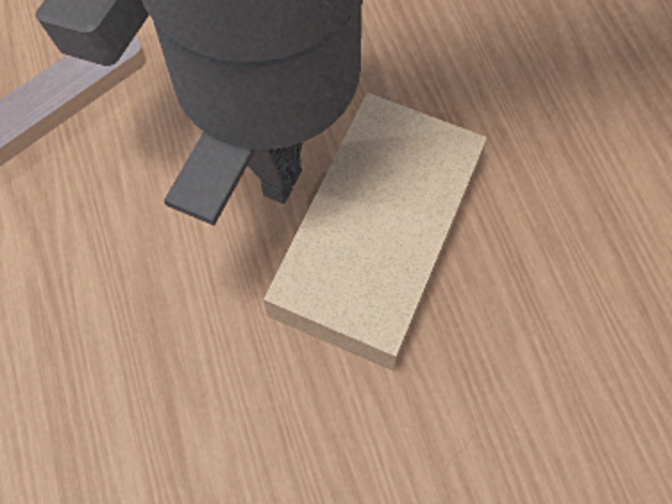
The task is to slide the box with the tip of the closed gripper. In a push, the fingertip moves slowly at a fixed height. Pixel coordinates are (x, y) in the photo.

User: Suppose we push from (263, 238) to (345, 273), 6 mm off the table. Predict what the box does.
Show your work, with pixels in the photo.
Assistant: In the photo, it goes mostly right.
The center of mass is at (379, 225). Projected to the push's height, it's at (379, 230).
The push's line passes below the center of mass.
Pushing right, below the center of mass, turns it counterclockwise.
Answer: It slides, and turns counterclockwise by about 20° (seen from above).
